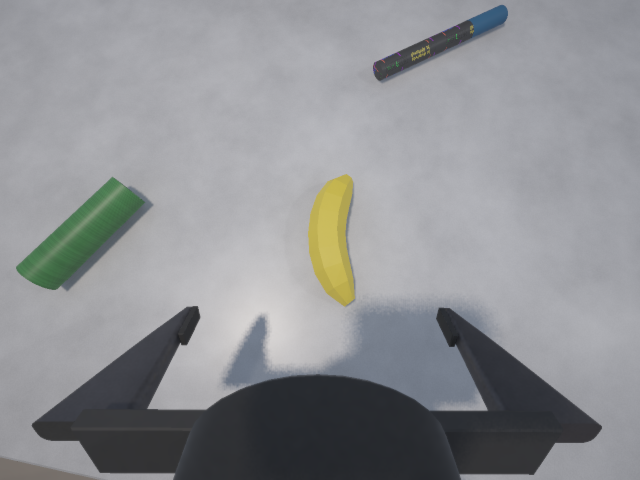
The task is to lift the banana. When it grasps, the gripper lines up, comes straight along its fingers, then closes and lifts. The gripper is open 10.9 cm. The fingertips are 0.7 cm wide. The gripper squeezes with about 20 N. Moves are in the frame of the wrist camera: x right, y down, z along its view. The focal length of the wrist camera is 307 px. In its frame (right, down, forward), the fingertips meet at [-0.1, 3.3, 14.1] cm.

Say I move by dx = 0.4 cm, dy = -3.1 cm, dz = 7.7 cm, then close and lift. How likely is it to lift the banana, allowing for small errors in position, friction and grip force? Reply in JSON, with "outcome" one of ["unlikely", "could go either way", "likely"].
{"outcome": "could go either way"}

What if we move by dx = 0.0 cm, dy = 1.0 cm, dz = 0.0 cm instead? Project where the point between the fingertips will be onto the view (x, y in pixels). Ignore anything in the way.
[318, 333]

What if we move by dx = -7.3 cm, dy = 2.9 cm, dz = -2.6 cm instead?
[124, 405]

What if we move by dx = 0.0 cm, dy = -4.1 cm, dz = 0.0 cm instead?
[318, 223]

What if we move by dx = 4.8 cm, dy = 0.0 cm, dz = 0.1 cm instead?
[421, 311]
